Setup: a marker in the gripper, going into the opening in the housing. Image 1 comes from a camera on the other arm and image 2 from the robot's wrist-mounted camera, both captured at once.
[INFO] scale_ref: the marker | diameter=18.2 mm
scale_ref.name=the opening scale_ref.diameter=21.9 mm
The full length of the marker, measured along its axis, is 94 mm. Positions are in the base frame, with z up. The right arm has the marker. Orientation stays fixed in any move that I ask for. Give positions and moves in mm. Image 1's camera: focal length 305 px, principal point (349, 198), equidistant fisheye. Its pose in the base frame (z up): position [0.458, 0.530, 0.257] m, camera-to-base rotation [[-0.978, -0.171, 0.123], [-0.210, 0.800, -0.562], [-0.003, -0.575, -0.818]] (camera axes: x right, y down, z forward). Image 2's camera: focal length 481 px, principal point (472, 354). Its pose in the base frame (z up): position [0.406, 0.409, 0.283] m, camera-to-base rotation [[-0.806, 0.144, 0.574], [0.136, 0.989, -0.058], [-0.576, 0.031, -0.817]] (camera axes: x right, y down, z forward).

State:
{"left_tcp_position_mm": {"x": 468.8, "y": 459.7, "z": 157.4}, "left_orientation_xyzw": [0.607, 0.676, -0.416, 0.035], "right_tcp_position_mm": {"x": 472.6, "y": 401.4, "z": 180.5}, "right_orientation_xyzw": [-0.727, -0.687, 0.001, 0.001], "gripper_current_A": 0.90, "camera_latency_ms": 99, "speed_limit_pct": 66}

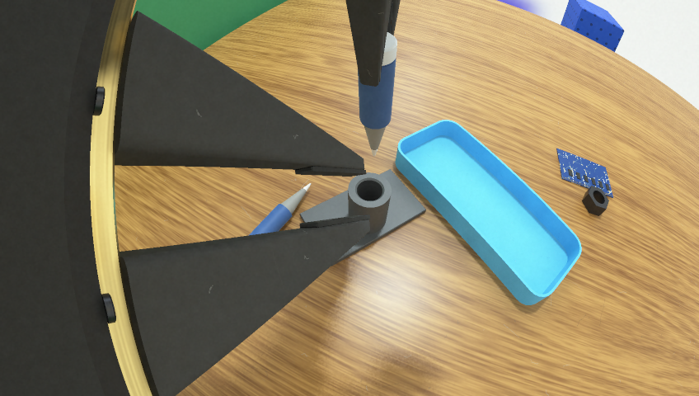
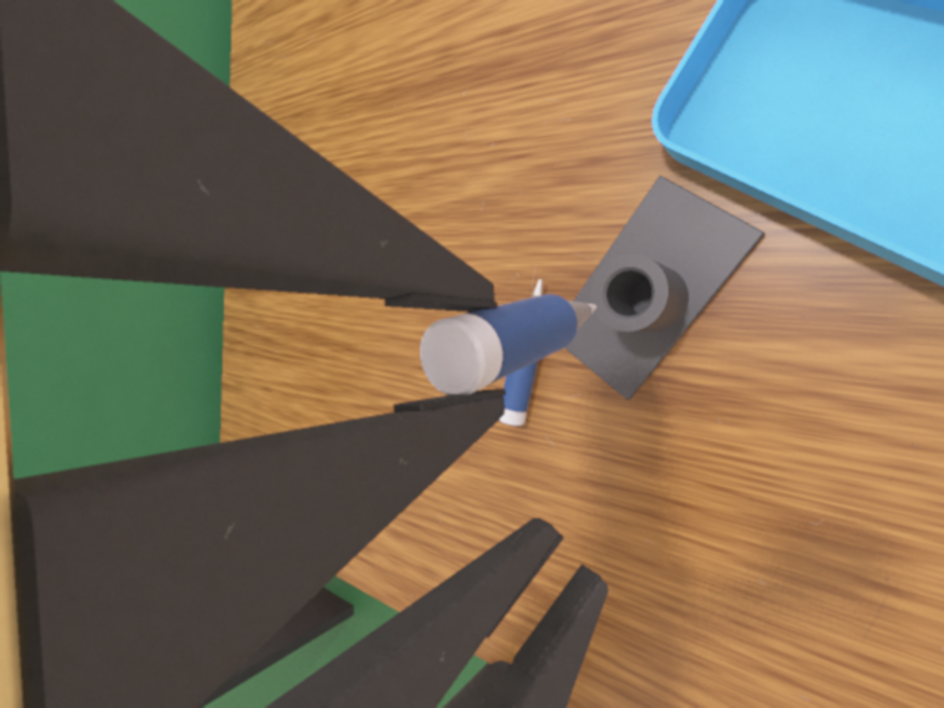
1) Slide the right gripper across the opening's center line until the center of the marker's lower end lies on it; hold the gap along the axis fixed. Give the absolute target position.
{"x": 474.6, "y": 391.6, "z": 180.5}
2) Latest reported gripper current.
0.90 A
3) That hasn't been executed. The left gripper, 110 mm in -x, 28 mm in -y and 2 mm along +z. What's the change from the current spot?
{"x": -110.0, "y": -28.0, "z": 2.0}
